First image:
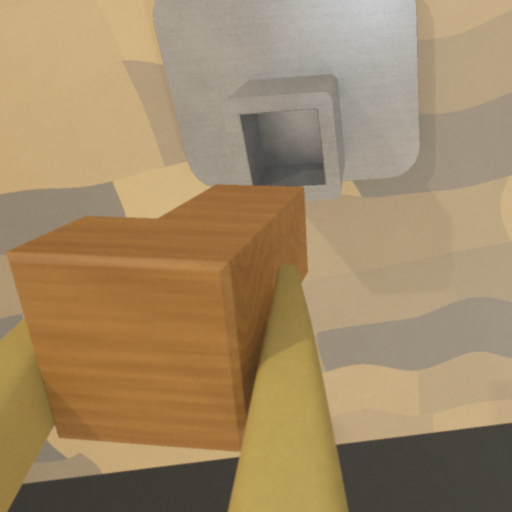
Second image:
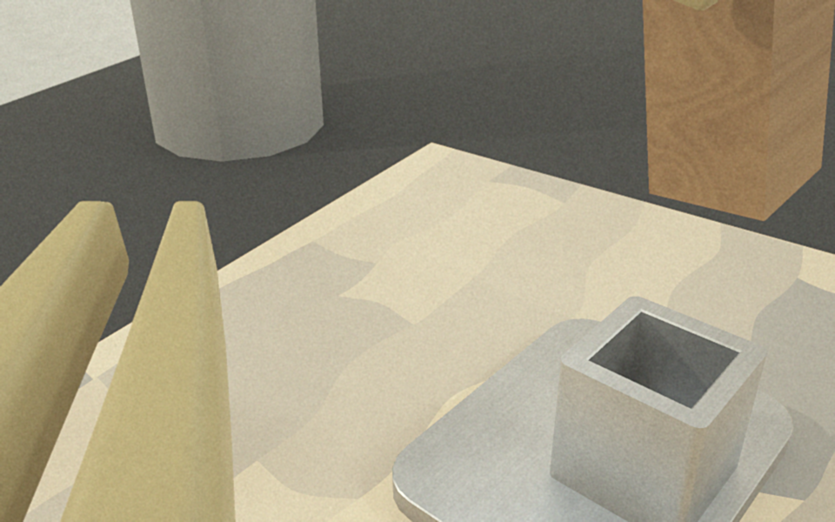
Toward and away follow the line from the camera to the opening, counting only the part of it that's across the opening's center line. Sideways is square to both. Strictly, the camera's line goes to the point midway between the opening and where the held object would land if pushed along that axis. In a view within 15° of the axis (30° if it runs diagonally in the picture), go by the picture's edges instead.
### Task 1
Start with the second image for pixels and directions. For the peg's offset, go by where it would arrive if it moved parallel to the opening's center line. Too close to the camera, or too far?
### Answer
Too close.
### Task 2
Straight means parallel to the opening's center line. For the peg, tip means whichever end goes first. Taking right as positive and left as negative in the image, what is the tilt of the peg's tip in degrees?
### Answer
9°
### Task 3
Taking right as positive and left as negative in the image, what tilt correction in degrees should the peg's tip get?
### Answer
-9°
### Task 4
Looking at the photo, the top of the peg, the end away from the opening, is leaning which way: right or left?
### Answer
left
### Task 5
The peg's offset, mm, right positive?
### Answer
7 mm
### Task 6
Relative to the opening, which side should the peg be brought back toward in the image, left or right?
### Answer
Left
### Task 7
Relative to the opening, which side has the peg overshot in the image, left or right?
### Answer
Right
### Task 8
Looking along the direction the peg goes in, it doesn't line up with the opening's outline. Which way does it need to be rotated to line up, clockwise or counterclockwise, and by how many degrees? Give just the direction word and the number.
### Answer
counterclockwise 4
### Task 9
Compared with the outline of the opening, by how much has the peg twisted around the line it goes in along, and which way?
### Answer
Clockwise, 4°.
